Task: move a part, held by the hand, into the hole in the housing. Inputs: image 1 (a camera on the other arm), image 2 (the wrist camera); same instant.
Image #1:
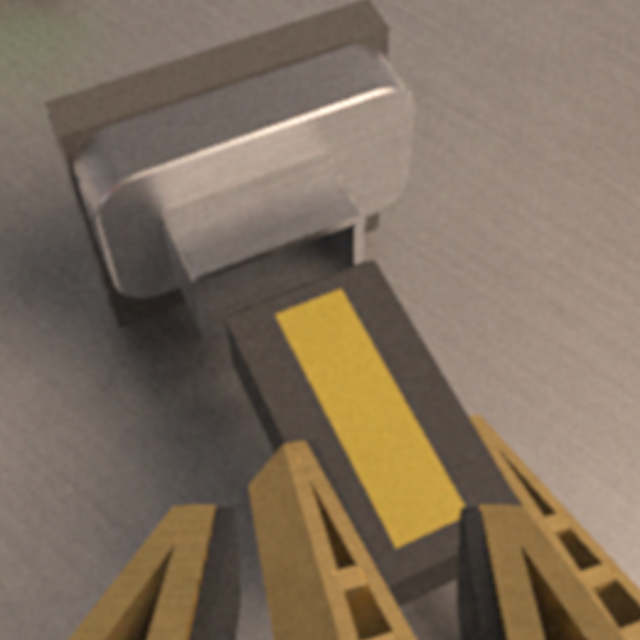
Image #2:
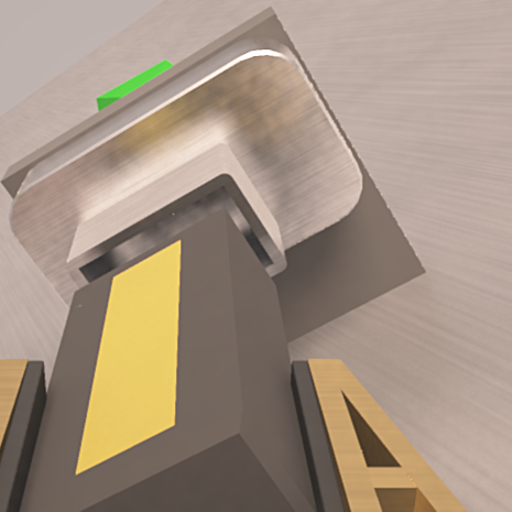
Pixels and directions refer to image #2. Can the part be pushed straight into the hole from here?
Yes. It's lined up and straight, so guide it straight in.
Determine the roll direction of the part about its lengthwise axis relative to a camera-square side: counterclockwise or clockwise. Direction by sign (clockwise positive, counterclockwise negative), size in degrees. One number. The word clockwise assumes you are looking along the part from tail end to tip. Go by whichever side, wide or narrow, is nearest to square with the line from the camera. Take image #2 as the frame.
-34
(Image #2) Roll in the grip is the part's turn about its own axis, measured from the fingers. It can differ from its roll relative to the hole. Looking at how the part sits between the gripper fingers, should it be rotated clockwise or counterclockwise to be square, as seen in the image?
Clockwise
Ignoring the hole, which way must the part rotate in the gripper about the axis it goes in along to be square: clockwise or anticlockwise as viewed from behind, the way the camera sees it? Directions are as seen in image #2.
clockwise
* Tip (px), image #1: (299, 307)
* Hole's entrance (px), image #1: (282, 278)
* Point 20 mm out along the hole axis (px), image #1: (322, 352)
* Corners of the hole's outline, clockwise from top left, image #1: (203, 280), (355, 223), (353, 275), (212, 330)
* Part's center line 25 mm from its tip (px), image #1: (351, 404)
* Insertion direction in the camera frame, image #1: [-0.43, -0.75, 0.51]
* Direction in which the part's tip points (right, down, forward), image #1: [-0.43, -0.75, 0.51]
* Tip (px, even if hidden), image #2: (174, 284)
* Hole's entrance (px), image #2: (175, 265)
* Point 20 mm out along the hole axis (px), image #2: (173, 317)
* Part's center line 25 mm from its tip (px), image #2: (171, 358)
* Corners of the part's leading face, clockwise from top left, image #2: (86, 290), (221, 214), (264, 279), (130, 350)
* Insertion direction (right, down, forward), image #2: [0.03, -0.35, 0.93]
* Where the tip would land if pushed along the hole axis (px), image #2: (175, 264)
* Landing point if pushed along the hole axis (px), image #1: (283, 277)
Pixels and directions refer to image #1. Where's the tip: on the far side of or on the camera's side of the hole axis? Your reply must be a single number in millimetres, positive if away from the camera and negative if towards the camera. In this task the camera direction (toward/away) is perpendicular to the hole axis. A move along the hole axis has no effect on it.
-0.2
